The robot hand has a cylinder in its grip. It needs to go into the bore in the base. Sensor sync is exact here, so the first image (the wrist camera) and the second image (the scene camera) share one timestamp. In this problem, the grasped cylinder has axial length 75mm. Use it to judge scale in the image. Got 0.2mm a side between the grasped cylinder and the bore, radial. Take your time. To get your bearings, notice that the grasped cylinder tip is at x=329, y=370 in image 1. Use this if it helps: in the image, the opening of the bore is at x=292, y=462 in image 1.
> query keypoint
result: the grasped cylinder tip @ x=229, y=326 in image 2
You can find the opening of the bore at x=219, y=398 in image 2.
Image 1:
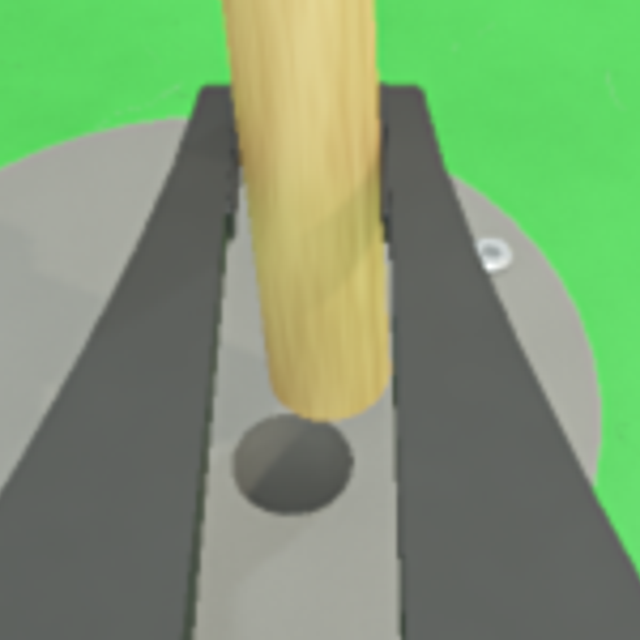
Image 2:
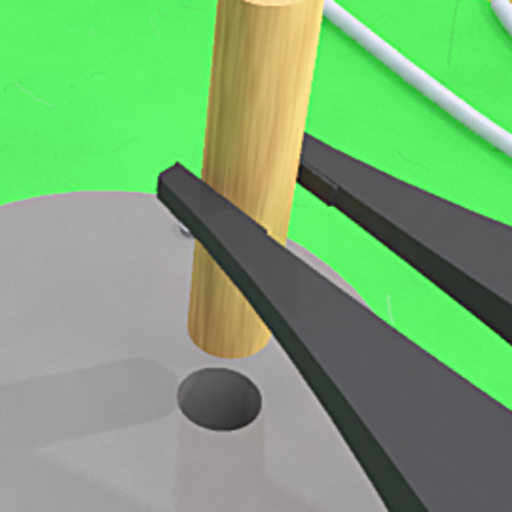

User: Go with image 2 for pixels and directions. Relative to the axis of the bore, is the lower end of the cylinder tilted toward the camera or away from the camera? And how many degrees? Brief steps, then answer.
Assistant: If it were straight, the cylinder would be seen about 43° from end-on
It's seen about 41° from end-on
Its top leans 43 - 41 = 2° toward the camera, so its lower end points away from the camera
Answer: Away, 2°
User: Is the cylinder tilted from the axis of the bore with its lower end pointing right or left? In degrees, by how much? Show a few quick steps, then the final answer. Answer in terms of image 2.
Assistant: Lower end at x=229, y=326
50 mm back along its center line: x=256, y=110
If it were straight, that would be at x=269, y=103
The difference has a component of 11.8 px left
At about 6.78 px/mm, that's 11.8 / 6.78 = 1.7 mm
Its top leans asin(1.7 / 50) = 2° that way, so its lower end points right
Answer: Right, 2°
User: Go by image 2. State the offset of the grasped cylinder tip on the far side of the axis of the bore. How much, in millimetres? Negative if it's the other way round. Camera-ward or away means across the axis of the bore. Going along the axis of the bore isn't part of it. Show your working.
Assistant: Image 2: lower end at x=229, y=326, bore at x=219, y=398
Image 1: lower end at x=329, y=370, bore at x=292, y=462
Let g be the gap along the axis, d the offset away from image 2's camera, and s the offset to the right in image 2
s ≈ -0.5 mm
In image 2 it looks 12.8 mm out along the axis: 0.65 g + 0.76 d = 12.8
In image 1 it looks 4.7 mm across the axis (right is positive): 0.83 d + 0.56 s = 4.7
Solving: g = 12.7 mm, d = 6.0 mm
Answer: 6.0
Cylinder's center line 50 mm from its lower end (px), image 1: x=301, y=40
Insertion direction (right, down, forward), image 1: [0.00, 0.80, 0.61]
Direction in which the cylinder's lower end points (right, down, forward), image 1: [0.05, 0.80, 0.60]
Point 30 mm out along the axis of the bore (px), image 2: x=240, y=282
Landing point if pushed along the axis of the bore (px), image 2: x=220, y=373
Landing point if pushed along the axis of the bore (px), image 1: x=329, y=434
